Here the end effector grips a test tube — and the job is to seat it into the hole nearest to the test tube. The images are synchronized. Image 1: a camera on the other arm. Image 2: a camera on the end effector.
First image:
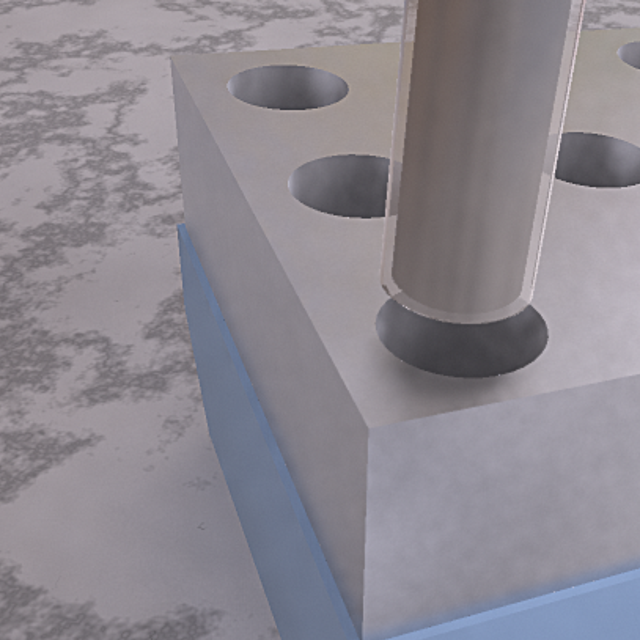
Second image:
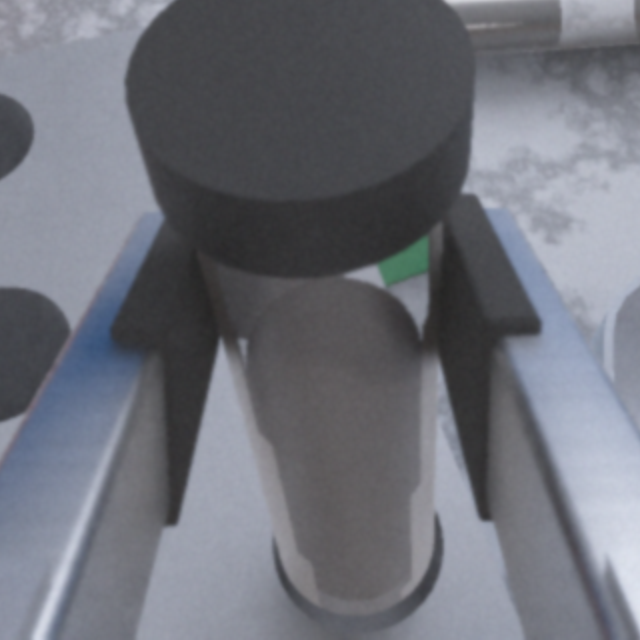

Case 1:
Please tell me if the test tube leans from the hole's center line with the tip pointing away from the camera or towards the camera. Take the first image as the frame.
Towards
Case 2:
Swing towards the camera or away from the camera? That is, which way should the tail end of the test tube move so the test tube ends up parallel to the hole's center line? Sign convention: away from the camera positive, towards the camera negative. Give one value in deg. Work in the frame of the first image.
-4
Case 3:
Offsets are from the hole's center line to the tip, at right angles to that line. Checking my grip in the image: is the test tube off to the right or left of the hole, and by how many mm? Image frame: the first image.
Left, 1.6 mm
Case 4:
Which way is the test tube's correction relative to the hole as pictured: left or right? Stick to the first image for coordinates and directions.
Right
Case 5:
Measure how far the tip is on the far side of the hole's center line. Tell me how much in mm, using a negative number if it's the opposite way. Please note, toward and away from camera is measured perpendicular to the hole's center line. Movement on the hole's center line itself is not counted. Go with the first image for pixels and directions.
0.2
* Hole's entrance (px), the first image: (462, 326)
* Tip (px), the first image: (455, 289)
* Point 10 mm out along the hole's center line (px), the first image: (467, 273)
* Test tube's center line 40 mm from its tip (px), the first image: (490, 33)
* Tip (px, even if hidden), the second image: (356, 537)
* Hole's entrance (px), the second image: (358, 541)
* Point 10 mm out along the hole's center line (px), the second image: (359, 520)
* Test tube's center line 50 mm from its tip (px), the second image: (337, 379)
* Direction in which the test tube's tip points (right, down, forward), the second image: [0.05, 0.66, 0.75]
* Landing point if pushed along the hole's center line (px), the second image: (355, 551)
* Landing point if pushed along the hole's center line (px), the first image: (452, 324)
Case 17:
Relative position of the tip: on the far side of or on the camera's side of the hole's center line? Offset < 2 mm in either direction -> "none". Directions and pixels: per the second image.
none
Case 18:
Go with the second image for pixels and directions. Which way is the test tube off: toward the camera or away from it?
Toward the camera, 1.6 mm.
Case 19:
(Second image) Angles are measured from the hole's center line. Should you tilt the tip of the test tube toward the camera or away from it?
away
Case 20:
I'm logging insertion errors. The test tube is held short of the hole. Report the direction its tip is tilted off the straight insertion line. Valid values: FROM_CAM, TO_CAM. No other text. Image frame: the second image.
TO_CAM
